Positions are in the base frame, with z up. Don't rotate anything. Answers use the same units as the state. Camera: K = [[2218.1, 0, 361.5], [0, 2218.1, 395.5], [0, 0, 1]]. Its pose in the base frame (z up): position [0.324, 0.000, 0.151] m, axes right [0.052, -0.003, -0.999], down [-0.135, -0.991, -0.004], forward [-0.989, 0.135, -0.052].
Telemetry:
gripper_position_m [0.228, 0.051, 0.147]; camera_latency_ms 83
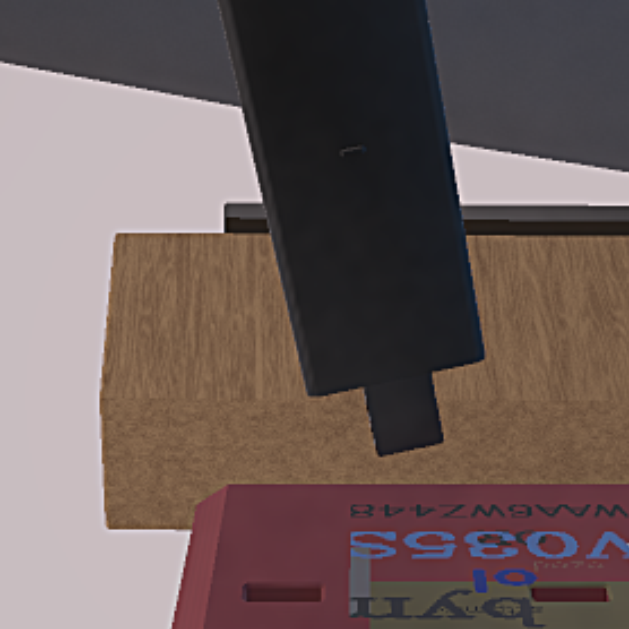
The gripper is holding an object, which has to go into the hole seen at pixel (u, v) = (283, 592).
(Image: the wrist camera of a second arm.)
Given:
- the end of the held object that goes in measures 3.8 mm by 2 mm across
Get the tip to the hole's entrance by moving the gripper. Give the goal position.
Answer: [0.226, 0.043, 0.154]
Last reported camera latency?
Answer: 83 ms
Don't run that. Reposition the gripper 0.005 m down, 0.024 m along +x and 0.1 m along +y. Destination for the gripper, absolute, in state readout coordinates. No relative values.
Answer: [0.252, 0.151, 0.142]
